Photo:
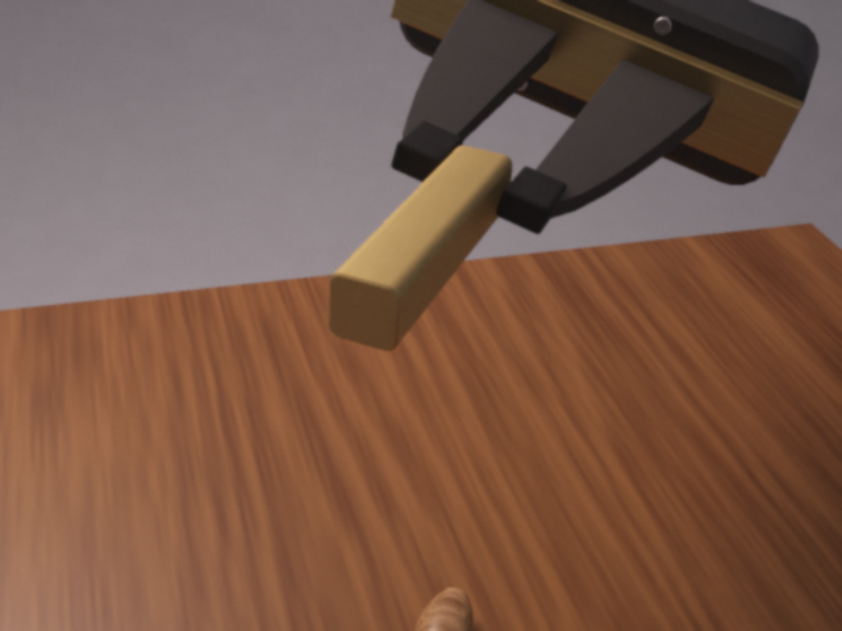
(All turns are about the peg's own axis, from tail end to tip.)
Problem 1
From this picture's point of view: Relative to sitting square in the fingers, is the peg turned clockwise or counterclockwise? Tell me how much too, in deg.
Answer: counterclockwise, 11.9°
